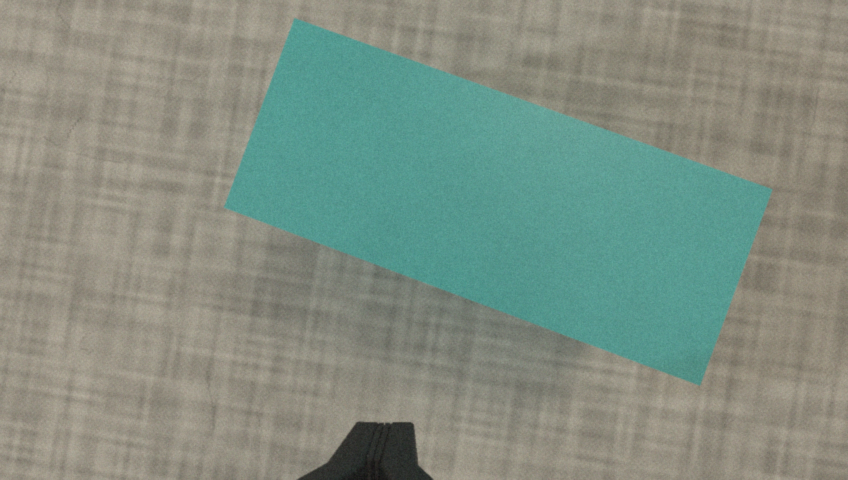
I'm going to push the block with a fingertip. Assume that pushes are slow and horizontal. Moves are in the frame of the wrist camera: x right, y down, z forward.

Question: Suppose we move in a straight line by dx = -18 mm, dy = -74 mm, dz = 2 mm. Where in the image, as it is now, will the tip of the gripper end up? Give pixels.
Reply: (308, 154)

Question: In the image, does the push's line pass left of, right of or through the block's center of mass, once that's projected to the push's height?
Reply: Left of it

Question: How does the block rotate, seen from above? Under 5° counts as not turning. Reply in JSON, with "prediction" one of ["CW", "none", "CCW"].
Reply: {"prediction": "CW"}

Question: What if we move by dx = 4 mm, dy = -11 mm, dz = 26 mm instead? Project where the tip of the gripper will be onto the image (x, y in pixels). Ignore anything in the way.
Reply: (404, 389)
